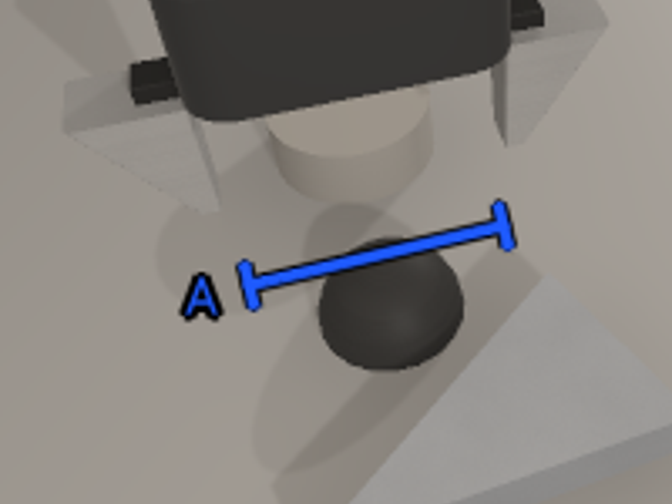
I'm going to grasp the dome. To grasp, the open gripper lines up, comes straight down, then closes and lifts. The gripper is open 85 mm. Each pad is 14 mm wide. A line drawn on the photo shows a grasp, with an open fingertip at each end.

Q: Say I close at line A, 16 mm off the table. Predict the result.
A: It slips out of the fingers as they lift.
